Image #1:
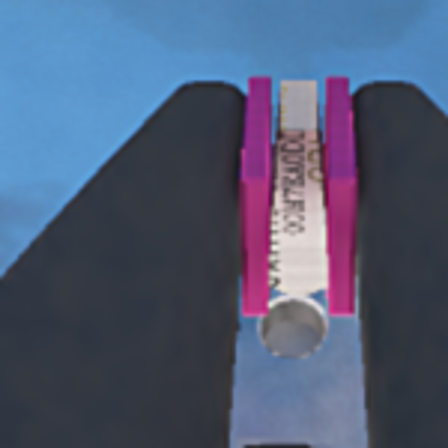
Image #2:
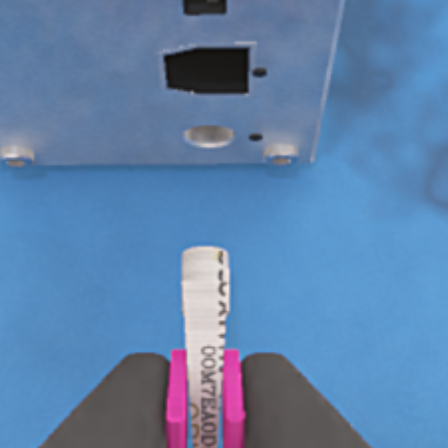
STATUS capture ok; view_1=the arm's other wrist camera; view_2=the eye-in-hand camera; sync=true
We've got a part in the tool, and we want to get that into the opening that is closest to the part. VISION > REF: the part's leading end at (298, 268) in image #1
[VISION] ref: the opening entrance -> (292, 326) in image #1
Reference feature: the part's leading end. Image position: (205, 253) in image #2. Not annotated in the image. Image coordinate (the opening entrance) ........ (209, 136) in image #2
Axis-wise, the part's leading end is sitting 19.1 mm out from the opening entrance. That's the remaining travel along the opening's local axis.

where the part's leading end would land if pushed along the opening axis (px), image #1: (298, 353)

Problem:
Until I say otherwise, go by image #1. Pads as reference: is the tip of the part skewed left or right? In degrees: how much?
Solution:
0.0°

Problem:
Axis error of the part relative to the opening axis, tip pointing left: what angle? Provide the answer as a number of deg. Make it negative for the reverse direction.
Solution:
0.0

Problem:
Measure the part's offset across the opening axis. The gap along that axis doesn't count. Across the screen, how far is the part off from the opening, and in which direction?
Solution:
0.6 mm to the right

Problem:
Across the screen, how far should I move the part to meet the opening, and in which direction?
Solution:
0.6 mm to the left

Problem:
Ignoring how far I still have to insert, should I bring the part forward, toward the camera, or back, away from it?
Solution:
I should bring it back.

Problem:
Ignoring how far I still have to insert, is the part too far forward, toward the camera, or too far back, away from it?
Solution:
It's too far forward.
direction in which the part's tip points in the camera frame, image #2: [0.00, -0.97, 0.24]
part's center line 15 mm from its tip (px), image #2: (205, 358)
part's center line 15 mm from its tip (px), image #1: (298, 189)
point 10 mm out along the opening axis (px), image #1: (292, 282)
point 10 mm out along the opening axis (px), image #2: (209, 200)
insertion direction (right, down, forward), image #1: [0.00, 0.59, 0.81]
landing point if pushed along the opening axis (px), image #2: (205, 126)

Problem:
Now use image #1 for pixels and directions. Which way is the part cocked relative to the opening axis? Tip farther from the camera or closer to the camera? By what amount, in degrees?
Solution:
0.0°
